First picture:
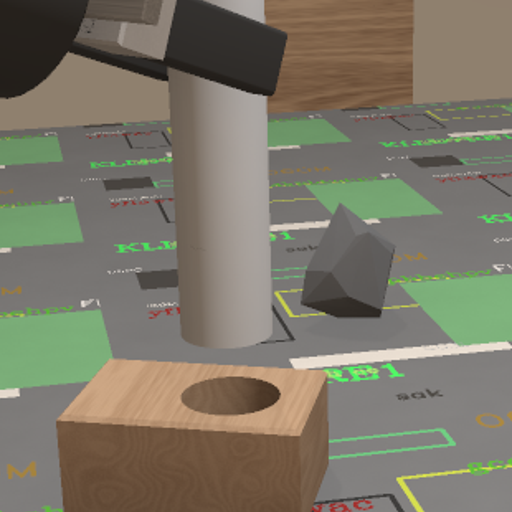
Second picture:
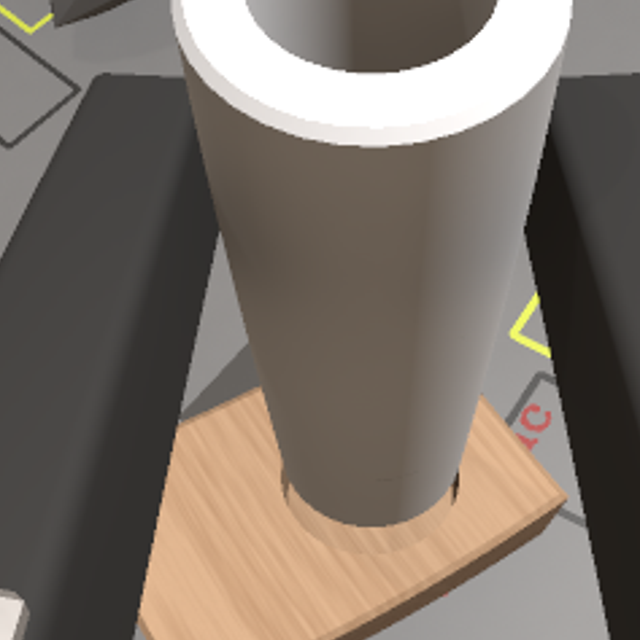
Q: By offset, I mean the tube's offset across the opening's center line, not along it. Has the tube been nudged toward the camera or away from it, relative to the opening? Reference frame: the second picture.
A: Toward it
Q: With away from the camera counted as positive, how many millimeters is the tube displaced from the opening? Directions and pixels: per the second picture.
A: -1 mm
